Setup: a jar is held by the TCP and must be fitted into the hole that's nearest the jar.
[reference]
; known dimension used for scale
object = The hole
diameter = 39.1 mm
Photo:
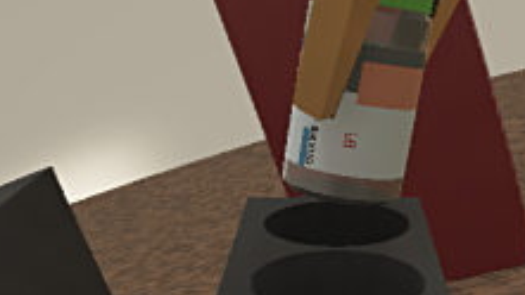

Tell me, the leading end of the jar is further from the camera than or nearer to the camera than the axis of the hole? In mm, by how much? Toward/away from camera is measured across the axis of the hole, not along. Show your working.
Leading end at (340, 191), hole at (337, 221)
Gap along the axis ≈ 6.2 mm
Pushed straight in, it lands at (340, 212)
Its miss has a component of 9.0 px further from the camera
Scale that way ≈ 1.14 px/mm
Offset = 9.0 / 1.14 = 7.9 mm
Answer: further, 7.9 mm
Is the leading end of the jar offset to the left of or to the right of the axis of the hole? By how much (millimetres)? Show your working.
Leading end at (340, 191), hole at (337, 221)
Gap along the axis ≈ 6.2 mm
Pushed straight in, it lands at (340, 212)
Its miss has a component of 3.0 px to the right
Scale that way ≈ 3.7 px/mm
Offset = 3.0 / 3.7 = 0.8 mm
Answer: right, 0.8 mm
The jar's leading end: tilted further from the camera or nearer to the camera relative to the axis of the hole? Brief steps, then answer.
If it were straight, the jar would be seen about 74° from end-on
It's seen about 78° from end-on
Its tail end leans 78 - 74 = 4° further from the camera, so its leading end points nearer to the camera
Answer: nearer
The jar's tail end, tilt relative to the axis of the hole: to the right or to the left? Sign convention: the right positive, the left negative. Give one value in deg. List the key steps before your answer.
Leading end at (340, 191)
30 mm back along its center line: (358, 83)
If it were straight, that would be at (340, 82)
The difference has a component of 18.2 px to the right
At about 3.81 px/mm, that's 18.2 / 3.81 = 4.8 mm
Its tail end leans asin(4.8 / 30) = 9° that way, so its leading end points to the left
Answer: 9
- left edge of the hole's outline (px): (263, 222)
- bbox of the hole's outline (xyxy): [263, 200, 410, 246]
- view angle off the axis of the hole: 72°
